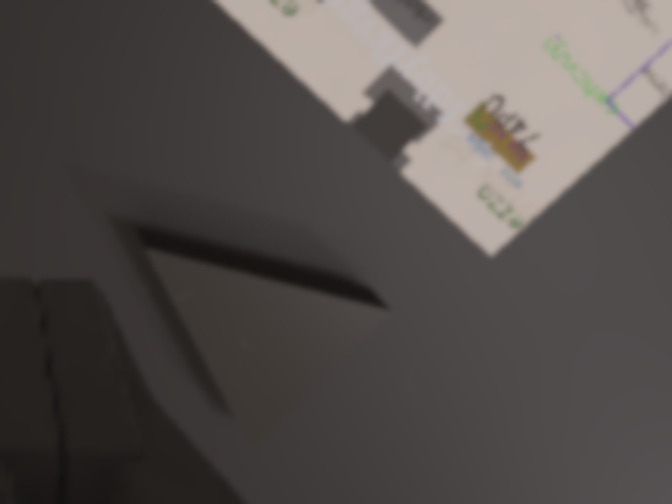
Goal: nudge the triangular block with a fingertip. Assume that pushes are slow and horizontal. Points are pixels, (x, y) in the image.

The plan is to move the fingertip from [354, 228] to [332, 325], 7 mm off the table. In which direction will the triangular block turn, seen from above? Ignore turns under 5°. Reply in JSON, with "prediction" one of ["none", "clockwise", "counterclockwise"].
{"prediction": "clockwise"}
